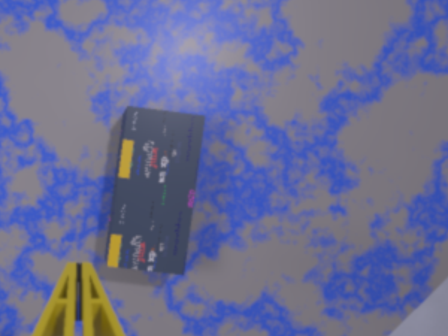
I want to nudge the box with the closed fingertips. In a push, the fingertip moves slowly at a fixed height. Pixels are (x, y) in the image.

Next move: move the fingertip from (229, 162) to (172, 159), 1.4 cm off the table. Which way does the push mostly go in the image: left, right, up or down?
left

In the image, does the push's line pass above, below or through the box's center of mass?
Above it

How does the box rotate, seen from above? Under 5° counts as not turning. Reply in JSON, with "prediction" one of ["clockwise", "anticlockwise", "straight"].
{"prediction": "anticlockwise"}
